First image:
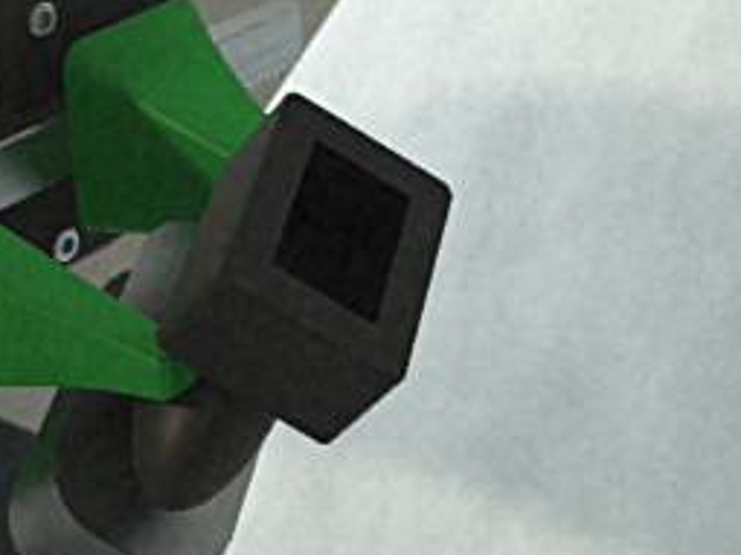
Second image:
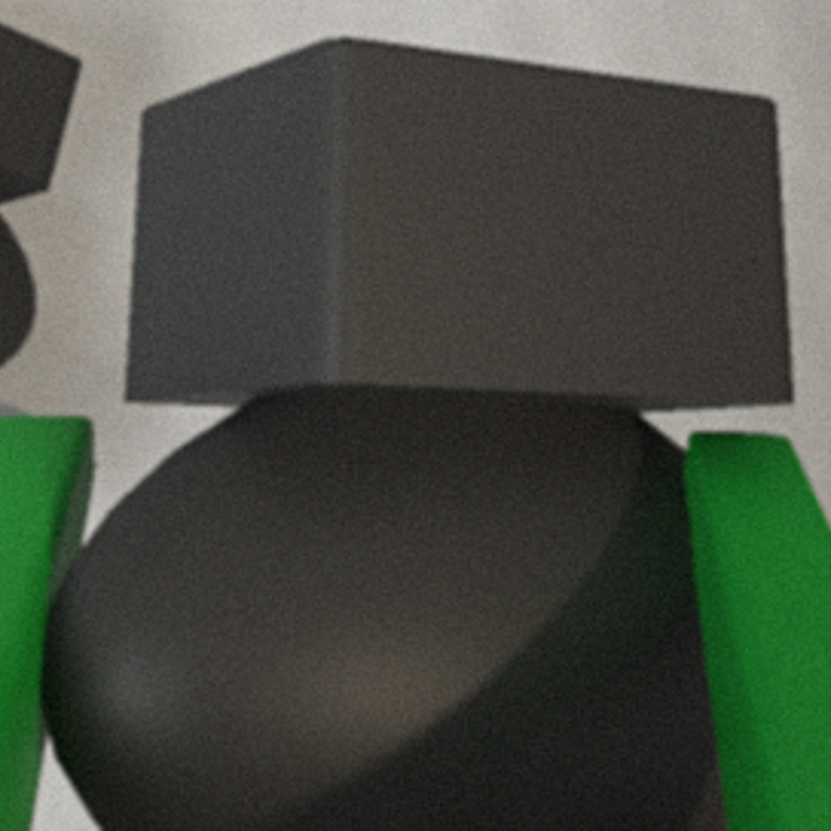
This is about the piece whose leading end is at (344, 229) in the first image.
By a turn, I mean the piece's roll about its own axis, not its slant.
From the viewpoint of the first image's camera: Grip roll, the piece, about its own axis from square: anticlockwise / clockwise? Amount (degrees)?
Anticlockwise, 31°
